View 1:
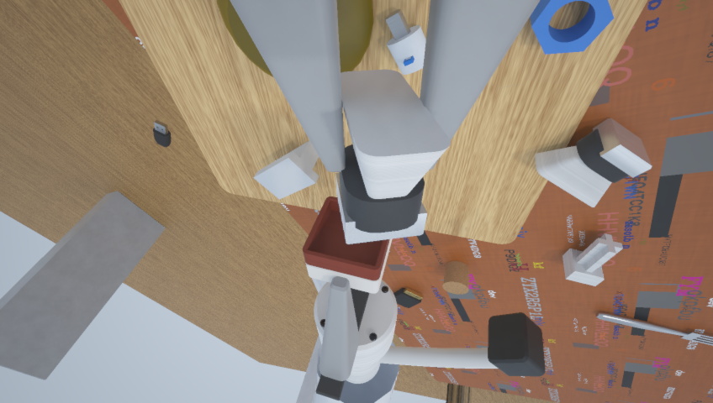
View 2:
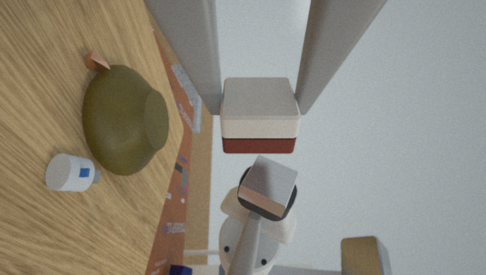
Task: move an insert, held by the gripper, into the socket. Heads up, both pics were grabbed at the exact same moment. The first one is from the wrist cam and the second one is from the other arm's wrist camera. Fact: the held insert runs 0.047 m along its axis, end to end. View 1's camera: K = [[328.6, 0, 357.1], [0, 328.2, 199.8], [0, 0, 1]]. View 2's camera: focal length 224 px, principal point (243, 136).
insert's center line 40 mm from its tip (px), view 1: (381, 124)
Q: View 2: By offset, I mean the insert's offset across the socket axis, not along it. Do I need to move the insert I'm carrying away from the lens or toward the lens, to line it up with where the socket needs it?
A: I need to move it away from the lens.
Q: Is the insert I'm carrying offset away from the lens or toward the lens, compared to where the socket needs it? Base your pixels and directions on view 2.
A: It's offset toward the lens.
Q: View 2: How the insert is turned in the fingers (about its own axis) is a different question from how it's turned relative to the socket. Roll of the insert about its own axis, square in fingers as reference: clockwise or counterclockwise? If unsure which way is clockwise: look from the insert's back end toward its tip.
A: counterclockwise
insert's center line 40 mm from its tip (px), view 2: (260, 209)
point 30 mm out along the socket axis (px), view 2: (255, 163)
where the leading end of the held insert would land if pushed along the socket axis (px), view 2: (275, 148)
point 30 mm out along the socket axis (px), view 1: (348, 186)
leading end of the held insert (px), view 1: (376, 214)
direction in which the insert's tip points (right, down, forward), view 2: [0.12, -0.71, -0.70]
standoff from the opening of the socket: 27 mm
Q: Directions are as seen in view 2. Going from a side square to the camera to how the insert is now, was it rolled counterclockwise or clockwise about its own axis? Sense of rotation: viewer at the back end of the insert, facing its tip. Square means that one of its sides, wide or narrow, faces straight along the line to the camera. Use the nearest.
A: counterclockwise
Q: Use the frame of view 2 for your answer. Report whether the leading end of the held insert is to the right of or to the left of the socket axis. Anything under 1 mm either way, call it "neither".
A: right
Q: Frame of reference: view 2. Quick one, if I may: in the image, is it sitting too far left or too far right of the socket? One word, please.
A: right
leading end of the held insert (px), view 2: (271, 178)
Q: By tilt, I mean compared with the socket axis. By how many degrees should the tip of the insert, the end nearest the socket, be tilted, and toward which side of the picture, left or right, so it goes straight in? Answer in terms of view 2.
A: 7° to the left
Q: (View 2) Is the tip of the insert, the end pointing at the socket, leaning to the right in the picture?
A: Yes
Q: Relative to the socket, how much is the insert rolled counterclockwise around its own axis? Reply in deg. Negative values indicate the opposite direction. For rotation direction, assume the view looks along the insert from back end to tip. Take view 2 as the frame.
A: +26
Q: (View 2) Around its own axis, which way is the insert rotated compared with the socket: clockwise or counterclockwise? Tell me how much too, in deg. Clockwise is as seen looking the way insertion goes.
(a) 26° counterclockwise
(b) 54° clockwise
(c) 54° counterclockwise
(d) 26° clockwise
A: a
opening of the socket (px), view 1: (350, 229)
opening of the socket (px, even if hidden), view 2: (256, 129)
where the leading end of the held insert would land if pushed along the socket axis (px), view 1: (375, 251)
